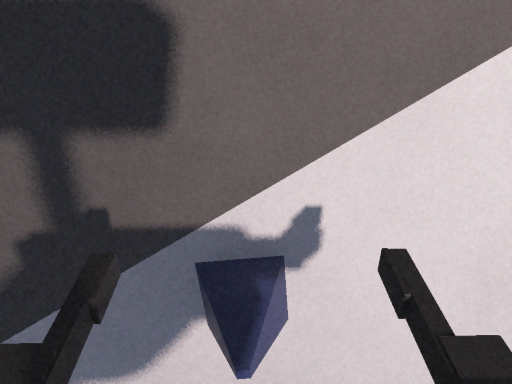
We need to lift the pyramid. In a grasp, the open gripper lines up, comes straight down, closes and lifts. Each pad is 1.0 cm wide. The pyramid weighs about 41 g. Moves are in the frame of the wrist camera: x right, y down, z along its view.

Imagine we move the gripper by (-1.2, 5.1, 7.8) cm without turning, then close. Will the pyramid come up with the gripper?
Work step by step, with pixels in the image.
Open fingertips: (147, 331) and (312, 328)
Their height above the table: 1.7 cm
Way in: clear.
The fingers overlap it by 2.8 cm from their tips.
Width at the pads: 3.3 cm
Once gripped, the pads press on it about 20° from head-on.
Weight: about 41 g
Center of mass: (243, 312), 1.1 cm horizontally from the middle of where it's gripped
The pads can hold that.
Answer: Yes
